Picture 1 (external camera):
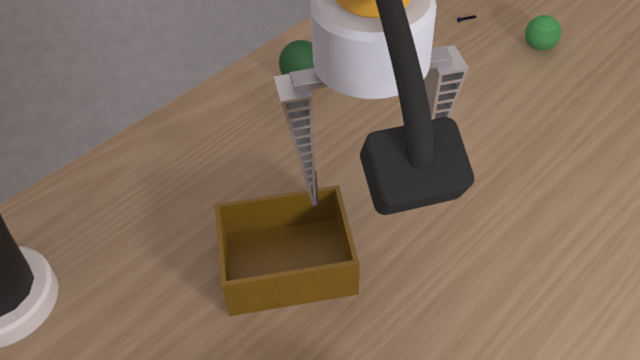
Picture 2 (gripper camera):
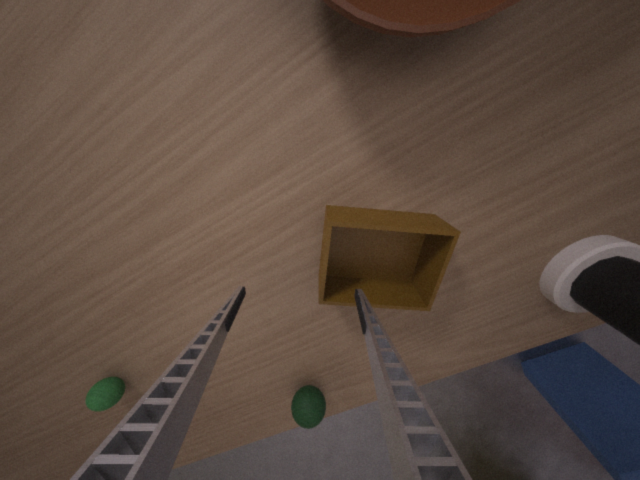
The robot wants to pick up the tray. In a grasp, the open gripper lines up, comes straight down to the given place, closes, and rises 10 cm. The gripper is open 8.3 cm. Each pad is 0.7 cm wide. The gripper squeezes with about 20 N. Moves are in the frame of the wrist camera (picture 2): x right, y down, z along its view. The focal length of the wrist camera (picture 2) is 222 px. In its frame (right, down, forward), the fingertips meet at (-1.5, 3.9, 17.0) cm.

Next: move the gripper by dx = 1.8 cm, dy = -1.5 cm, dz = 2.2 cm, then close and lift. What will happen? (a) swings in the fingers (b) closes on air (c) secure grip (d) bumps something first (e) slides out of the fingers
b

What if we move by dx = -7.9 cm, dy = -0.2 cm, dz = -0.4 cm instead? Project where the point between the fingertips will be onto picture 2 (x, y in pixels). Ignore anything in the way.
(194, 289)

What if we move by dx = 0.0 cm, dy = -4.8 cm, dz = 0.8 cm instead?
(301, 228)

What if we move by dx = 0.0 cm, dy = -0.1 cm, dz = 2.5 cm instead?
(303, 283)
